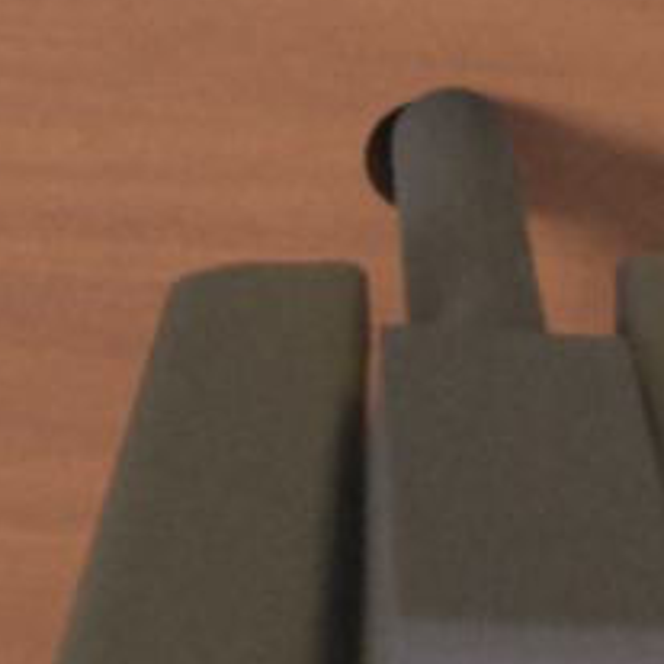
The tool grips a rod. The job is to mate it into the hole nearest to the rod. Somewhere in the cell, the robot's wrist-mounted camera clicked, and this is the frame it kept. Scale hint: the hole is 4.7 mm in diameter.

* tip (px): x=451, y=142
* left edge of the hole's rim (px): x=364, y=158
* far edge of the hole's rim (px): x=431, y=218
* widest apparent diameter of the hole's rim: 135 px
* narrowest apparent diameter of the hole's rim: 119 px
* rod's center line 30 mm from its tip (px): x=511, y=582
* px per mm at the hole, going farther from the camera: 25.2
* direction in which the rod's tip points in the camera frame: [-0.08, -0.33, 0.94]
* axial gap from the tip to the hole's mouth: 0.4 mm
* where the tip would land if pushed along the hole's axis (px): x=451, y=137
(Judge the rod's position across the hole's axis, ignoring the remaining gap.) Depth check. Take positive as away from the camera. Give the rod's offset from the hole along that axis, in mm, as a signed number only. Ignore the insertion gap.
-0.9
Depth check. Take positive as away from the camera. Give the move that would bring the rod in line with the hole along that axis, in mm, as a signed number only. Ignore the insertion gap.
+0.9
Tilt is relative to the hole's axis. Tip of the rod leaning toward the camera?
No
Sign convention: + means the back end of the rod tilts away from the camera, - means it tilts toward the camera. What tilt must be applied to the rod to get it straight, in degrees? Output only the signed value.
+6
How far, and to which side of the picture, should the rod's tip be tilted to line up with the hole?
3° to the right
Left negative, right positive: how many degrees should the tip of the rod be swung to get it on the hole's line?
3°
